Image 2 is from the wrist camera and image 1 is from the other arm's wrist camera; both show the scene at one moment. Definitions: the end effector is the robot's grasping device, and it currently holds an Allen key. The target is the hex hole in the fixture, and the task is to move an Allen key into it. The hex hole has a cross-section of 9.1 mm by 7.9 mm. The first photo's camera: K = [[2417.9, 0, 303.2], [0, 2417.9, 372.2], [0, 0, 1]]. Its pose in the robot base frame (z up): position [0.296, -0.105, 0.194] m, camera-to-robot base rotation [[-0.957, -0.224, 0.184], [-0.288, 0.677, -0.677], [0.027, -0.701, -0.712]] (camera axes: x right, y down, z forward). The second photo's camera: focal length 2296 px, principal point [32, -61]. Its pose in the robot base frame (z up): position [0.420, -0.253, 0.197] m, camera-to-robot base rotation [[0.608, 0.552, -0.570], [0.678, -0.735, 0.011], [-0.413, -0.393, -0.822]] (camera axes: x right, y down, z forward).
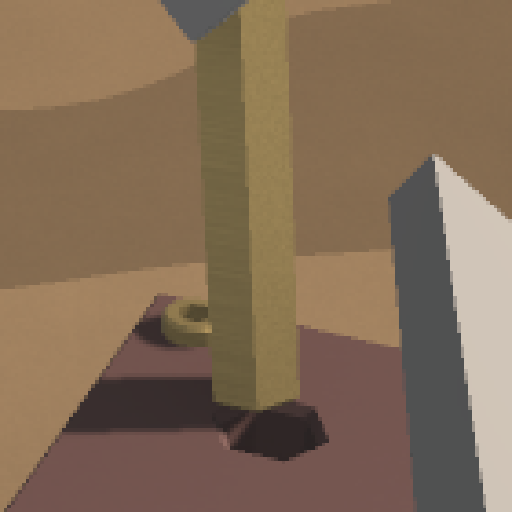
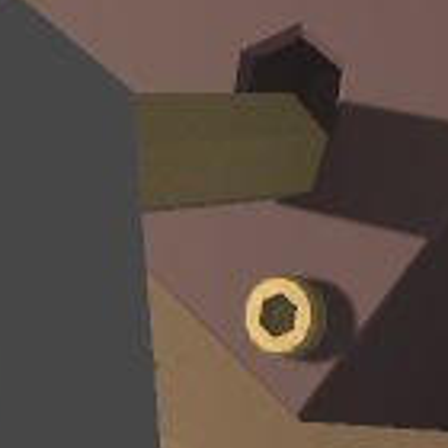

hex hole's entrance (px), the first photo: [270, 427]
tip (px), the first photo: [255, 393]
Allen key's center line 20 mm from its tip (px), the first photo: [247, 186]
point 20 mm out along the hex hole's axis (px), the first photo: [291, 229]
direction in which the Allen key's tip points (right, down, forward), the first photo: [0.03, 0.90, 0.43]
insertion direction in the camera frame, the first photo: [-0.10, 0.85, 0.52]
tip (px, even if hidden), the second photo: [278, 146]
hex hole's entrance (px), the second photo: [287, 92]
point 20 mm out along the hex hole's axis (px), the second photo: [152, 50]
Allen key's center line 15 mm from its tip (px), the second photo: [191, 151]
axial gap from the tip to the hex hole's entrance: 0.8 mm
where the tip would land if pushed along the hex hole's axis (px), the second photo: [282, 148]
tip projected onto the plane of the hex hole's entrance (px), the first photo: [255, 400]
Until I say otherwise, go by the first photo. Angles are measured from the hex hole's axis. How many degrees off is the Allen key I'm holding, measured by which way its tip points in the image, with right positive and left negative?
8°
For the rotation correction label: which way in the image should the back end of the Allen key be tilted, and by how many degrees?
Right, 8°
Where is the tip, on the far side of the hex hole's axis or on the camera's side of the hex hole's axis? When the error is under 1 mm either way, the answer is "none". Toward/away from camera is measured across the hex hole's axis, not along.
far side
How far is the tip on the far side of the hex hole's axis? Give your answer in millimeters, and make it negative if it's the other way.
4.1
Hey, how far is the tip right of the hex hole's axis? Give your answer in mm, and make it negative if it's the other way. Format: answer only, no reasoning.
-1.6
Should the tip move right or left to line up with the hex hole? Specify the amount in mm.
1.6 mm right
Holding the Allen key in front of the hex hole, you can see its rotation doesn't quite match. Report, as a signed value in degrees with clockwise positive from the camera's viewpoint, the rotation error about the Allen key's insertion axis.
+11 degrees
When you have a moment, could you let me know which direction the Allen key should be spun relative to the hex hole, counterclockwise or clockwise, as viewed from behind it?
Counterclockwise
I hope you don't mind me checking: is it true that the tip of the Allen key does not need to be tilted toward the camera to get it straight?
Yes
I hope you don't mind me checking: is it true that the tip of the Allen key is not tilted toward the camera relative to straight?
No
